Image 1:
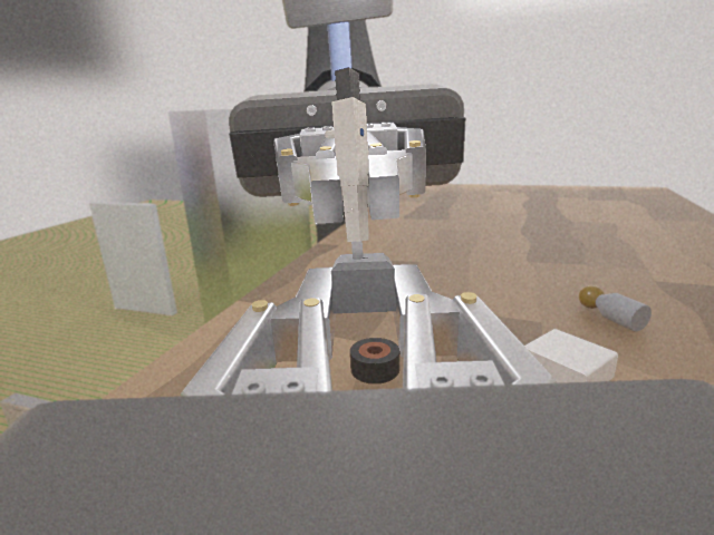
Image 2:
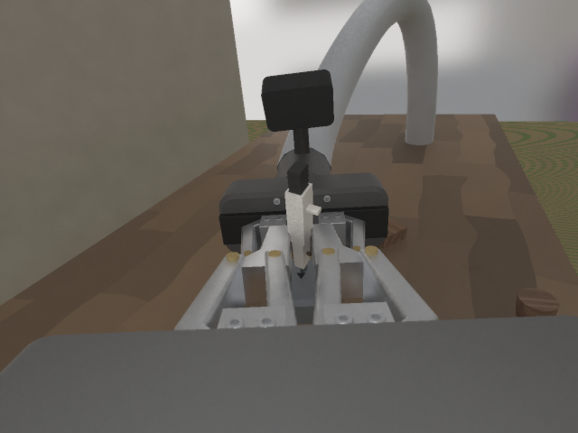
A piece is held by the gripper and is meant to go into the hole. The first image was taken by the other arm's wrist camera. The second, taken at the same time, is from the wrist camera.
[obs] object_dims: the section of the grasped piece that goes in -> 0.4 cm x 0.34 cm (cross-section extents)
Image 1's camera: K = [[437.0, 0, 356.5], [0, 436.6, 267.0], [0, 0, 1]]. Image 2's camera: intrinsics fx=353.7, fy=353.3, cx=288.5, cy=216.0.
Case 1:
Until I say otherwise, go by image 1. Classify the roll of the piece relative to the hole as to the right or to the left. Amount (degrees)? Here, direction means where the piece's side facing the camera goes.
Hard to tell from this view: probably between 38° left and 1° left. A closer look or another angle would help.
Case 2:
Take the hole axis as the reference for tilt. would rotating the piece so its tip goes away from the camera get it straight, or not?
yes
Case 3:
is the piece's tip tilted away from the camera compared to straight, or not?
no
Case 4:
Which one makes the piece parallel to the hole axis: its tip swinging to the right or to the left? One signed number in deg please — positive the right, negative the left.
-2
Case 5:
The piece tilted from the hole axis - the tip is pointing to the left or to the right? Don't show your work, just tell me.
Right
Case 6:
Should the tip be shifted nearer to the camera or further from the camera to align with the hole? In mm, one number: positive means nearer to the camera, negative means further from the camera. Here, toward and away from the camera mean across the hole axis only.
-2.5
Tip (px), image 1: [359, 258]
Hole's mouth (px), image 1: [361, 258]
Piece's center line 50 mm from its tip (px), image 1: [349, 106]
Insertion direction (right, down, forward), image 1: [0.04, 0.99, 0.14]
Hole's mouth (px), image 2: [301, 274]
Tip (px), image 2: [302, 270]
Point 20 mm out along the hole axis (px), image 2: [298, 245]
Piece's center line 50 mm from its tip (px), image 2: [298, 190]
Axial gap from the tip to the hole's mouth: 0.2 mm
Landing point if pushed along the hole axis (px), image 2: [302, 270]
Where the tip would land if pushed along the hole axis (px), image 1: [359, 259]
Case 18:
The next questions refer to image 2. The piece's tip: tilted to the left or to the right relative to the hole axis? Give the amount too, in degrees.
Left, 1°
